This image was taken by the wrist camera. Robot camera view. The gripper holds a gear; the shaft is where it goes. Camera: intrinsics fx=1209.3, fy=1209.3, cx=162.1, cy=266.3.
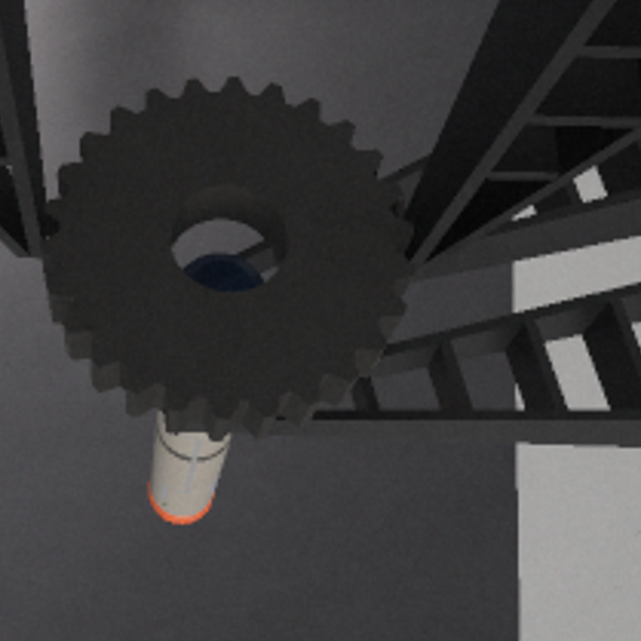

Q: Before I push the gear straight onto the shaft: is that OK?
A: Yes. It's lined up and straight, so push it straight on.
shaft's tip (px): (221, 290)
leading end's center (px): (222, 269)
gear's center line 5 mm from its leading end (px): (225, 253)
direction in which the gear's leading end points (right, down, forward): [-0.03, 0.39, 0.92]
